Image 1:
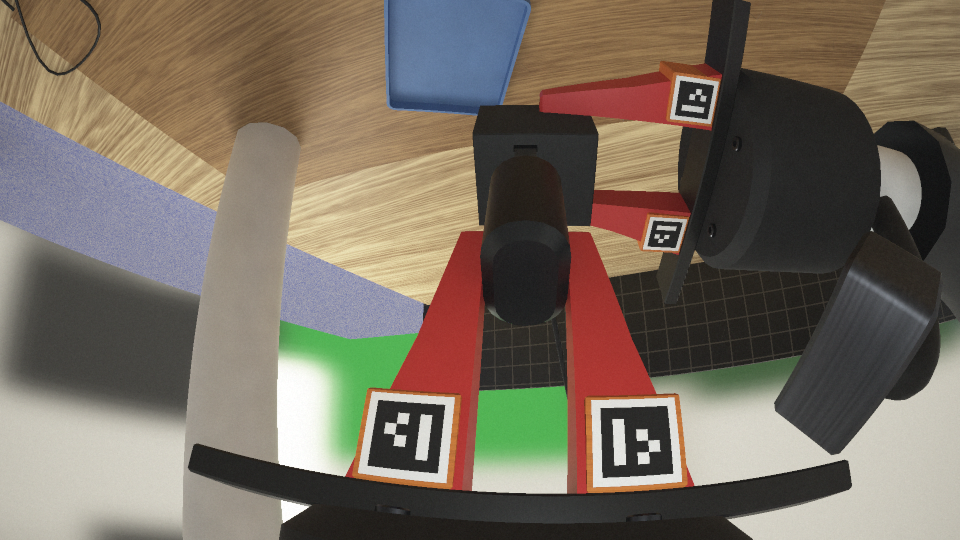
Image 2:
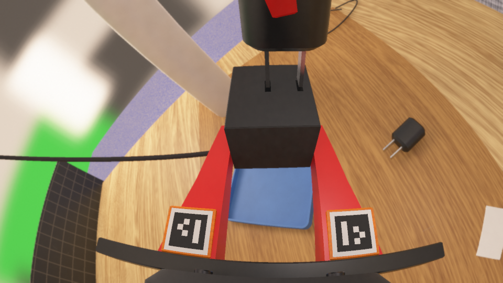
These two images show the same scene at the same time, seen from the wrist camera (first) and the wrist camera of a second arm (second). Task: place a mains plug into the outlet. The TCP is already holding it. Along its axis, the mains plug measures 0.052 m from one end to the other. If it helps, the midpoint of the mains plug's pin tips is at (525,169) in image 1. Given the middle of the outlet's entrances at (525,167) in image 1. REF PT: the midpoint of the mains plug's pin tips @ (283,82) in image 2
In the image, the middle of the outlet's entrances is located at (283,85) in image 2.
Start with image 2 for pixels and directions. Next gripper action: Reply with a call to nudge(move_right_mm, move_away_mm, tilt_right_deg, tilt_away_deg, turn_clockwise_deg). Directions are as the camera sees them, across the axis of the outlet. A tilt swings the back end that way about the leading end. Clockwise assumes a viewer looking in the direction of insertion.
nudge(0.0, 0.0, 0, 0, 0)
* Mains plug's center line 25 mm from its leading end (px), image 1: (525,214)
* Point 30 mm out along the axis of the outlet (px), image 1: (525,222)
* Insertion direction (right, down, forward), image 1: [0.09, -0.64, 0.76]
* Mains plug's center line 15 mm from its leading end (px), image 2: (284,50)
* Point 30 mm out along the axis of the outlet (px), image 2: (284,14)
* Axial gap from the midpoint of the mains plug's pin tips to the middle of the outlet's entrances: 1 mm
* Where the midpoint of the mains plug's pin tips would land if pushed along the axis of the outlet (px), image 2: (283,85)
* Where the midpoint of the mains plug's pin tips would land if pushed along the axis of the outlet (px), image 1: (525,167)
